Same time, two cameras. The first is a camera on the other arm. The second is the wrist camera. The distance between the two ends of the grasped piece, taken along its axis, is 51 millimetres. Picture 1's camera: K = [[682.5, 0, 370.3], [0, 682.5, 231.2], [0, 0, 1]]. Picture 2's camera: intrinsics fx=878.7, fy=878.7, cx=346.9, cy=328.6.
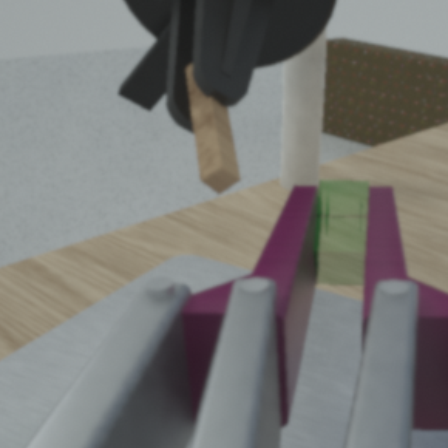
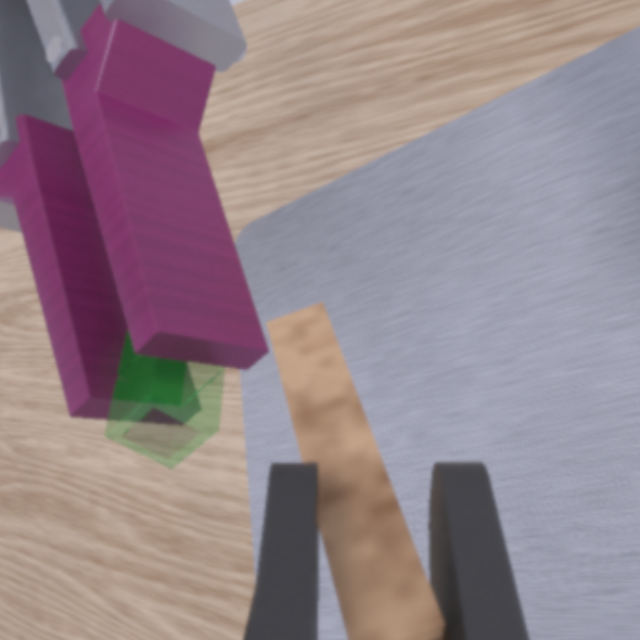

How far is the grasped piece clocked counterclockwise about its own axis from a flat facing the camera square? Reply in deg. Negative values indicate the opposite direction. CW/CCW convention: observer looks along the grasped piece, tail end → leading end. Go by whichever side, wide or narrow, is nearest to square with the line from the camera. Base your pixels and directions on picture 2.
3

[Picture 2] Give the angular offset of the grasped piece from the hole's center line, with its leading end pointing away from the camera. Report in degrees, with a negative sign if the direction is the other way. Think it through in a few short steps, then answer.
Leading end at (302, 333)
30 mm back along its center line: (353, 493)
If it were straight, that would be at (301, 538)
The difference has a component of 40.1 px closer to the camera
At about 6.09 px/mm, that's 40.1 / 6.09 = 6.6 mm
Its tail end leans asin(6.6 / 30) = 13° that way, so its leading end points farther from the camera
So: 13

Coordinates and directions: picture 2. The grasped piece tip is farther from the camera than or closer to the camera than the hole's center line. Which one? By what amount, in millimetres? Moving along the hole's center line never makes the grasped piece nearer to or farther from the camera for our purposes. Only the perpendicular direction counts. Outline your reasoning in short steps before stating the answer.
Picture 2: leading end at (302, 333), hole at (161, 435)
Picture 1: leading end at (220, 181), hole at (345, 196)
Let g be the gap along the axis, d the offset away from picture 2's camera, and s the offset to the right in picture 2
s ≈ 17.6 mm
In picture 2 it looks -14.8 mm out along the axis: 0.77 g + 0.63 d - 0.05 s = -14.8
In picture 1 it looks 1.7 mm out along the axis: 0.72 g - 0.35 d - 0.61 s = 1.7
Solving: g = 4.1 mm, d = -27.1 mm
So: Closer, 27.1 mm

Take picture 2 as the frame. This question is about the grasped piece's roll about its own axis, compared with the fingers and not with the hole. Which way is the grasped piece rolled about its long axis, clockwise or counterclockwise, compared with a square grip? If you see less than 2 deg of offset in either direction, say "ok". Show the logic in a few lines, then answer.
Across its leading end, its midline runs from (279, 341) to (326, 324)
Square in the fingers, that would run from (277, 335) to (327, 330)
So it's rolled about 17° counterclockwise
So: Counterclockwise

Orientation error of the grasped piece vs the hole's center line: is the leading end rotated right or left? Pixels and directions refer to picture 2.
Left

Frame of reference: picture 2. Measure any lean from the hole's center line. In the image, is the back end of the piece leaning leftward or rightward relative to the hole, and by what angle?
Rightward, 8°

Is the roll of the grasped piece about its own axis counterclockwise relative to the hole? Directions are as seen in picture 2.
No

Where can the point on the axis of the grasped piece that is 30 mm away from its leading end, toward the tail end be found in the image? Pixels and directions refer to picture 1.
(209, 110)

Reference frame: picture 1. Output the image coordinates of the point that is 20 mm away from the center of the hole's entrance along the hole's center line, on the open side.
(348, 143)

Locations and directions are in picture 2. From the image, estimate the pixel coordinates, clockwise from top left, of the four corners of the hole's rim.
(120, 437), (153, 408), (201, 433), (168, 460)

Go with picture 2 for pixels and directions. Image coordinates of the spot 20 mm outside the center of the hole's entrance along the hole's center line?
(142, 553)

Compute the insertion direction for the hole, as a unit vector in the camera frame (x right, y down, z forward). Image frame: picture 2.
[-0.03, -0.68, 0.73]

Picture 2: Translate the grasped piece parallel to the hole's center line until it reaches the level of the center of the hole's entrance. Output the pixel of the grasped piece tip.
(302, 310)

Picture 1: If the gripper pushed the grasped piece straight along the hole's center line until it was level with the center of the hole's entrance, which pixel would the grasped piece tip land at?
(218, 193)

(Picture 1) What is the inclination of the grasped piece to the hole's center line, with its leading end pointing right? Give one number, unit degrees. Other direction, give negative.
15
